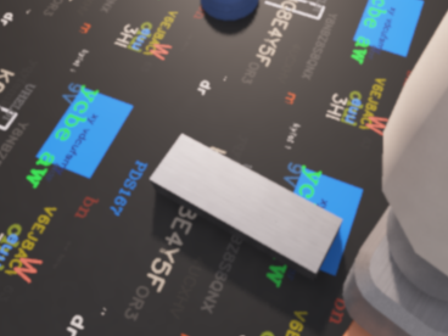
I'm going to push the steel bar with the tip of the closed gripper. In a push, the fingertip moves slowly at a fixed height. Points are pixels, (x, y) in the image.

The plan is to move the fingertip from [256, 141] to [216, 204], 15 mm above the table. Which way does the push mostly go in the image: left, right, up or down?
down

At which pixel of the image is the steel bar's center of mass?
[245, 204]

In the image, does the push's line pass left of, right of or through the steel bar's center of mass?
Left of it

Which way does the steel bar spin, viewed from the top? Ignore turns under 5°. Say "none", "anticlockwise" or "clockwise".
anticlockwise
